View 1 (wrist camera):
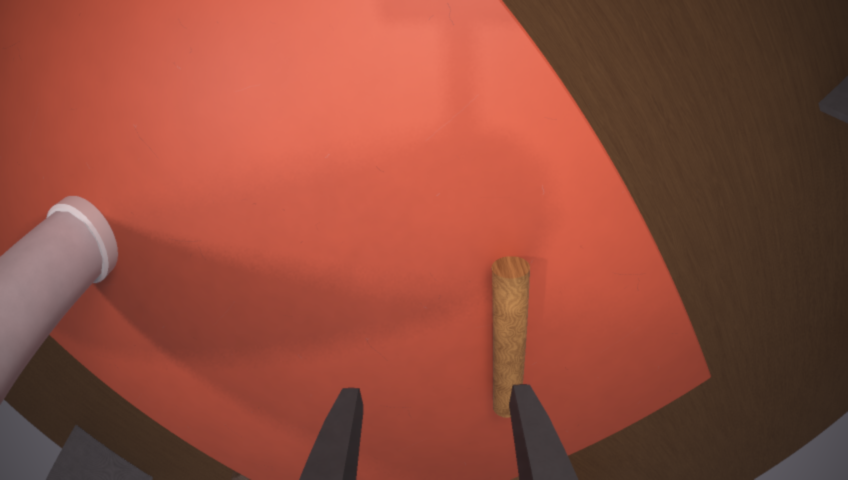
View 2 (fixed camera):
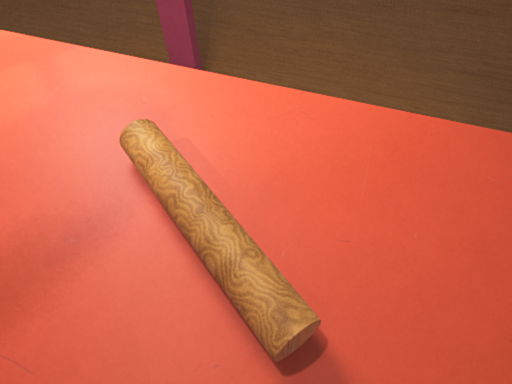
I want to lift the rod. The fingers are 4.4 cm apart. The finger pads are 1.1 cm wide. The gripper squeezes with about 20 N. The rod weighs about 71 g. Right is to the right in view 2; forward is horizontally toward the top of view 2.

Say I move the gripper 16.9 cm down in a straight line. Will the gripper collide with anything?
No
